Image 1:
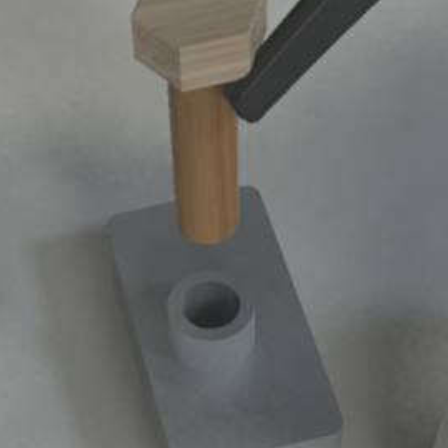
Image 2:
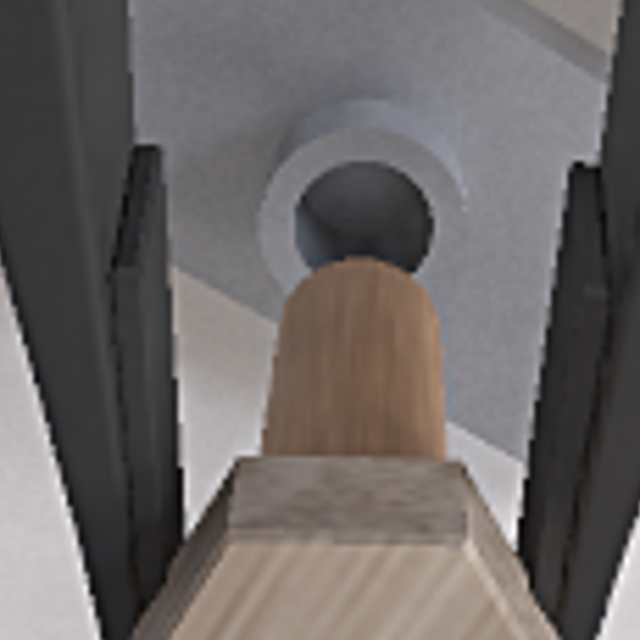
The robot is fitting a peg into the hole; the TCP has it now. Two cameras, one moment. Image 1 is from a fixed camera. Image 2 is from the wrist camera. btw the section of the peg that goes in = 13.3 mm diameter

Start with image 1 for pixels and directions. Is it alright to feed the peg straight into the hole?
Yes. It's lined up and straight, so slide it straight in.
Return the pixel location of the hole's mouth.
[210, 305]
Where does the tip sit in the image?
[207, 220]
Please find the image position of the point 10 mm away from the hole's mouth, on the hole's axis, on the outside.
[209, 278]
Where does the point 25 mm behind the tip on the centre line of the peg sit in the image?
[204, 137]
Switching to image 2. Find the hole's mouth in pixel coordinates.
[363, 227]
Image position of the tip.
[359, 335]
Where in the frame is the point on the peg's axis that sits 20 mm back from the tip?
[355, 429]
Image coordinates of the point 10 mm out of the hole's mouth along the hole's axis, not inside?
[361, 259]
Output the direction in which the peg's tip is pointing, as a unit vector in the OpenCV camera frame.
[-0.02, -0.54, 0.84]
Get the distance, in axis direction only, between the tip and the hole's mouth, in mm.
30
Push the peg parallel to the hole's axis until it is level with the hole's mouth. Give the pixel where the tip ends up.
[363, 227]
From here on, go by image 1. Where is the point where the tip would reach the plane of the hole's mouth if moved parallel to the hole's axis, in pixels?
[211, 305]
